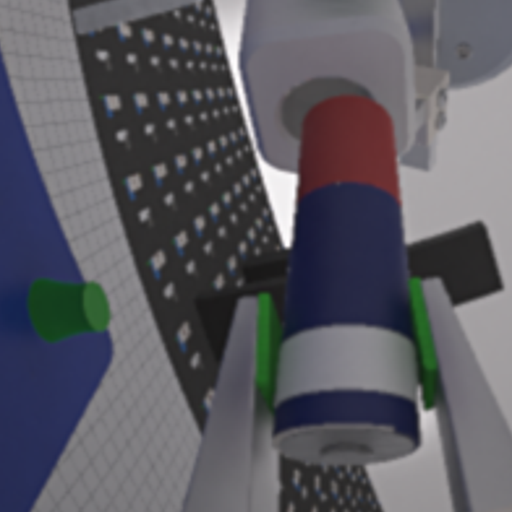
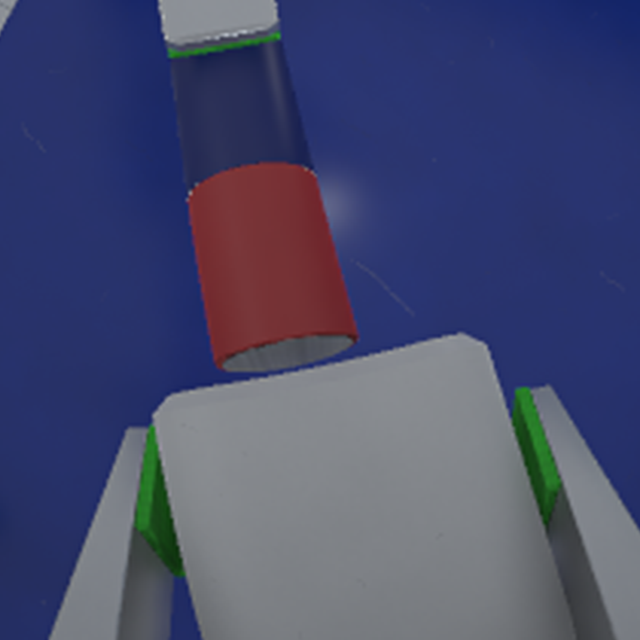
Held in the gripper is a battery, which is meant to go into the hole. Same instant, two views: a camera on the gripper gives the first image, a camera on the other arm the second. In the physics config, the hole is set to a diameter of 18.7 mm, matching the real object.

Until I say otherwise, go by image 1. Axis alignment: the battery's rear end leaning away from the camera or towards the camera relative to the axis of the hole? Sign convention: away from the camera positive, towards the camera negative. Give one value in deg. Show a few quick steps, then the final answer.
Tip at x=347, y=129
50 mm back along its center line: x=347, y=353
If it were straight, that would be at x=375, y=351
The difference has a component of 0.7 px away from the camera
At about 3.07 px/mm, that's 0.7 / 3.07 = 0.2 mm
Its rear end leans asin(0.2 / 50) = 0° that way
Final answer: 0

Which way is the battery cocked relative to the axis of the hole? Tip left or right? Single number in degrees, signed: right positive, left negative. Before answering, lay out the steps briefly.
Tip at x=347, y=129
50 mm back along its center line: x=347, y=353
If it were straight, that would be at x=375, y=351
The difference has a component of 28.4 px left
At about 7.4 px/mm, that's 28.4 / 7.4 = 3.8 mm
Its rear end leans asin(3.8 / 50) = 4° that way, so its tip points right
Final answer: 4

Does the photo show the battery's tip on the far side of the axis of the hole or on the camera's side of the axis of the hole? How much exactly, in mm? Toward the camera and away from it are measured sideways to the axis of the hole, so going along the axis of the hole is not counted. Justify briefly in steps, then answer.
Image 1: tip at x=347, y=129, hole at x=326, y=117
Image 2: tip at x=288, y=355, hole at x=300, y=383
Let g be the gap along the axis, d the offset away from image 1's camera, and s the offset to the right in image 1
s ≈ 3.9 mm
In image 1 it looks 2.7 mm out along the axis: 0.64 g + 0.77 d - 0.02 s = 2.7
In image 2 it looks 3.8 mm out along the axis: 1.0 g + 0.08 s = 3.8
Solving: g = 3.5 mm, d = 0.7 mm
Final answer: far side, 0.7 mm
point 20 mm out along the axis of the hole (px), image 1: x=332, y=187
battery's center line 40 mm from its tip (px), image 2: x=234, y=97
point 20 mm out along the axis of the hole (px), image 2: x=269, y=243
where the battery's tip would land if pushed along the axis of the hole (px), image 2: x=294, y=381
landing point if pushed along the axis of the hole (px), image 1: x=346, y=118
